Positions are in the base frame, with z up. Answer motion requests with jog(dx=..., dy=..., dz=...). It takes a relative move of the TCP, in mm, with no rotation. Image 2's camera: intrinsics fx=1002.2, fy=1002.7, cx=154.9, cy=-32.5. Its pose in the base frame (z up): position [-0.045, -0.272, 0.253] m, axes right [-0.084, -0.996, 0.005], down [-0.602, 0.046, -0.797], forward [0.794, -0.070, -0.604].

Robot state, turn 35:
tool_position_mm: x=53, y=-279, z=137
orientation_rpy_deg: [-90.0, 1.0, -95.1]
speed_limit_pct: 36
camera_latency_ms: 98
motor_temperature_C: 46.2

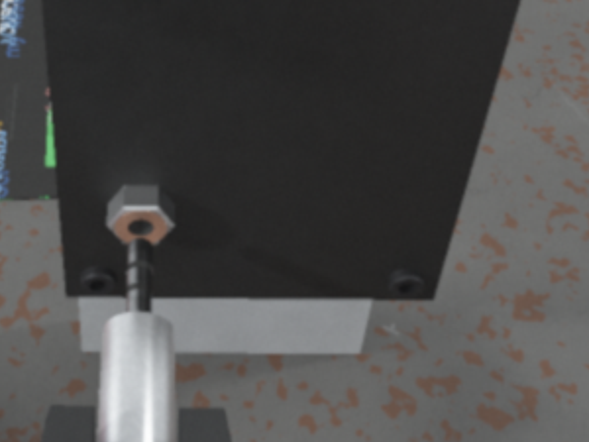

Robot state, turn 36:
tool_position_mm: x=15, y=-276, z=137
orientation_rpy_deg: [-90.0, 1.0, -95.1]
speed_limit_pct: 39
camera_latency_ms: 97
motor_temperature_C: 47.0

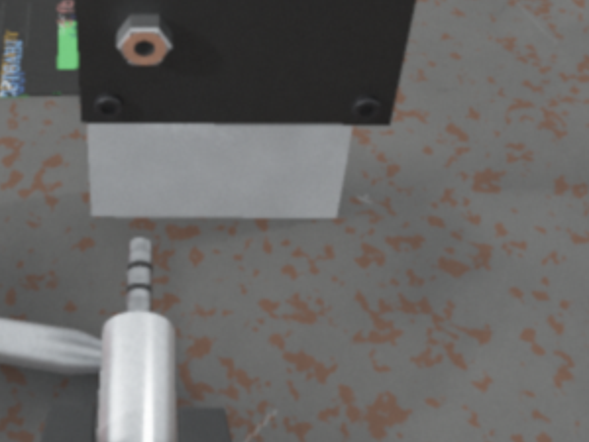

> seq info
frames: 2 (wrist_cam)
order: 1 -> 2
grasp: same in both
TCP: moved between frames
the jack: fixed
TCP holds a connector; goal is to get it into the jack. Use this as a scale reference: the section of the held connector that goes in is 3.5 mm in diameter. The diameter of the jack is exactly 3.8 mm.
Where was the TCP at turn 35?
x=53, y=-279, z=137
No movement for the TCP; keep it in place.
jog(dx=0, dy=0, dz=0)
